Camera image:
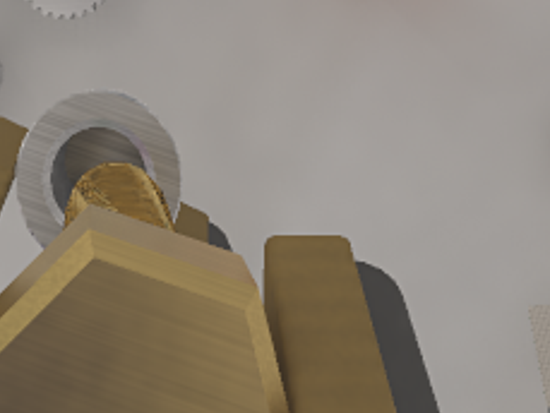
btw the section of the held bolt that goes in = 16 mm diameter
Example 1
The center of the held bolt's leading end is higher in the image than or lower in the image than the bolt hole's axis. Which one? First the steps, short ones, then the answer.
Tip at (117, 215), bolt hole at (98, 179)
Gap along the axis ≈ 25.7 mm
Pushed straight in, it lands at (118, 198)
Its miss has a component of 19.0 px down in the image
Scale that way ≈ 6.15 px/mm
Offset = 19.0 / 6.15 = 3.1 mm
So: Lower

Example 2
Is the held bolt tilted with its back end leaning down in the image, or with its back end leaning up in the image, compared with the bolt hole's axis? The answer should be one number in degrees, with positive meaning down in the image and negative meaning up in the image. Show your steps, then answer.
Tip at (117, 215)
50 mm back along its center line: (122, 310)
If it were straight, that would be at (114, 271)
The difference has a component of 39.1 px down in the image
At about 10.4 px/mm, that's 39.1 / 10.4 = 3.8 mm
Its back end leans asin(3.8 / 50) = 4° that way, so its tip points up in the image
So: 4

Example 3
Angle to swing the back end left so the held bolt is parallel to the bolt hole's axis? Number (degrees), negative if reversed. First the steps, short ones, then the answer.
Tip at (117, 215)
50 mm back along its center line: (122, 310)
If it were straight, that would be at (114, 271)
The difference has a component of 8.3 px right
At about 9.26 px/mm, that's 8.3 / 9.26 = 0.9 mm
Its back end leans asin(0.9 / 50) = 1° that way, so its tip points left
So: 1
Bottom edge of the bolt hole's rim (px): (98, 232)
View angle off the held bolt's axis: 11°
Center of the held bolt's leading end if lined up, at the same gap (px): (94, 193)
